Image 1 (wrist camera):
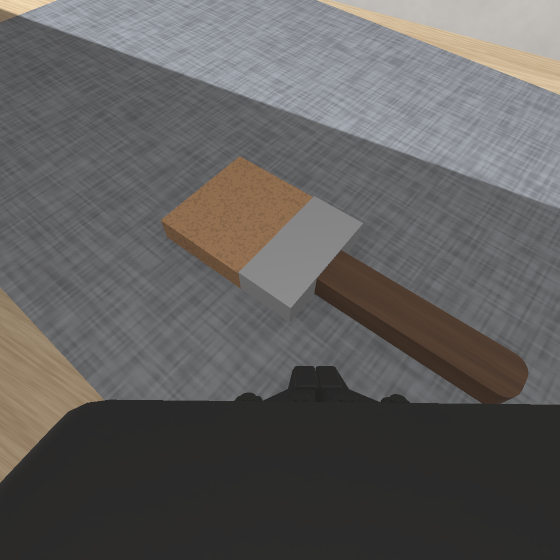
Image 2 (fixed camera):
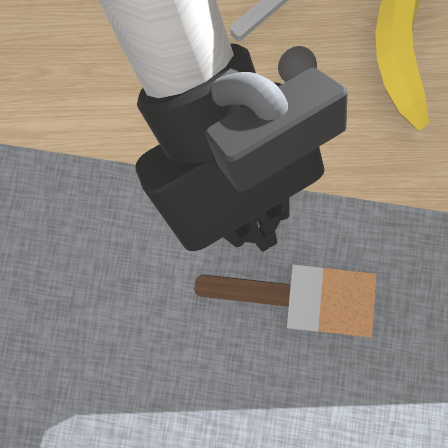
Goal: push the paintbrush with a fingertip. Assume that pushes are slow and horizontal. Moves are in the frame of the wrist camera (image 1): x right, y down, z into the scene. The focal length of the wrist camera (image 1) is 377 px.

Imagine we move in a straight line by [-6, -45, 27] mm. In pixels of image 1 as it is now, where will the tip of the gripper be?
[294, 262]

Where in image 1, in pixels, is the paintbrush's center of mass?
[308, 259]

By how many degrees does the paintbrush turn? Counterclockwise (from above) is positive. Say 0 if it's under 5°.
-15

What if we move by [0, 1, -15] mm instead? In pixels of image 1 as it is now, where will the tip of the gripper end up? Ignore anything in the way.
[318, 400]
